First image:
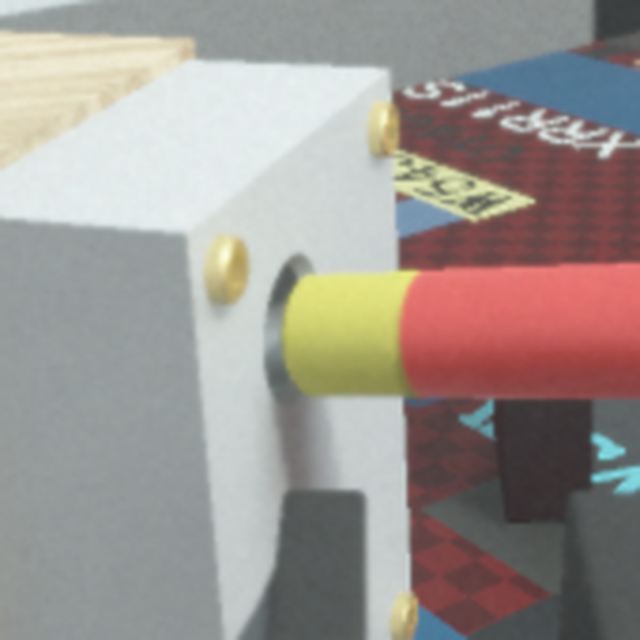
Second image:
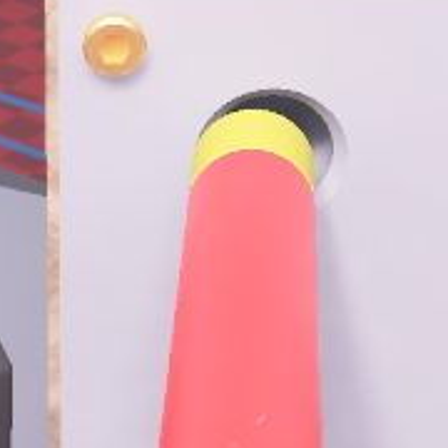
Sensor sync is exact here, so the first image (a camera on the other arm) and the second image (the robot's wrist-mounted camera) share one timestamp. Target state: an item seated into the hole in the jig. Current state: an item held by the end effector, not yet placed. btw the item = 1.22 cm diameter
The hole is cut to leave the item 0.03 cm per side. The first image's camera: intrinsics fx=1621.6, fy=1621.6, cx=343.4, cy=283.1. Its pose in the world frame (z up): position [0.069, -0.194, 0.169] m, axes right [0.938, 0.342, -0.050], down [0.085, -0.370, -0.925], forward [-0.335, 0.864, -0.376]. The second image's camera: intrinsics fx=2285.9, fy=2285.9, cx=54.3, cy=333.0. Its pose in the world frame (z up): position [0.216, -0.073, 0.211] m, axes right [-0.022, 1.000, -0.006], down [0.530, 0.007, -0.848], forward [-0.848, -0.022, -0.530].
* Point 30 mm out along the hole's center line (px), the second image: (290, 312)
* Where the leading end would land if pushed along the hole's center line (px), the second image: (252, 154)
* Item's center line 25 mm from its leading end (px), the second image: (249, 255)
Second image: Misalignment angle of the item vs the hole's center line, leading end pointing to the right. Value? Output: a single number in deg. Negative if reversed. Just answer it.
3
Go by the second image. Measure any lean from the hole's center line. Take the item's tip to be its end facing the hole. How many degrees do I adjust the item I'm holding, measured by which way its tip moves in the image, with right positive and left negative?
-3°
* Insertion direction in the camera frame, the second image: [0.02, -0.53, 0.85]
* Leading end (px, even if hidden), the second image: (253, 164)
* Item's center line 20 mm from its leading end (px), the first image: (493, 333)
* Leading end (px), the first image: (305, 335)
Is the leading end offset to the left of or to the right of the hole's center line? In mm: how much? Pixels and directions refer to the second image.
1.9 mm left
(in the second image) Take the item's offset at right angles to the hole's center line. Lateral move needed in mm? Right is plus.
1.9 mm
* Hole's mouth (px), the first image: (293, 329)
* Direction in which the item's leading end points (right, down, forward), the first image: [-0.89, 0.03, 0.45]
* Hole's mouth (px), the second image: (271, 157)
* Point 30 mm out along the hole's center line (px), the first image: (585, 359)
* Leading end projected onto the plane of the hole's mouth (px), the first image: (285, 333)
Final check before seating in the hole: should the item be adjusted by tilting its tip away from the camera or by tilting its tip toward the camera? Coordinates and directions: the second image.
It should be adjusted by tilting its tip 9° toward the camera.
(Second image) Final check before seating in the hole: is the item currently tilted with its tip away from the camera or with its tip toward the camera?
It is tilted with its tip 9° away from the camera.
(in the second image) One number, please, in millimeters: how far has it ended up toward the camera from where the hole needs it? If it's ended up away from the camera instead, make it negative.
+0.7 mm
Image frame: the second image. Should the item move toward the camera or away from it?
away
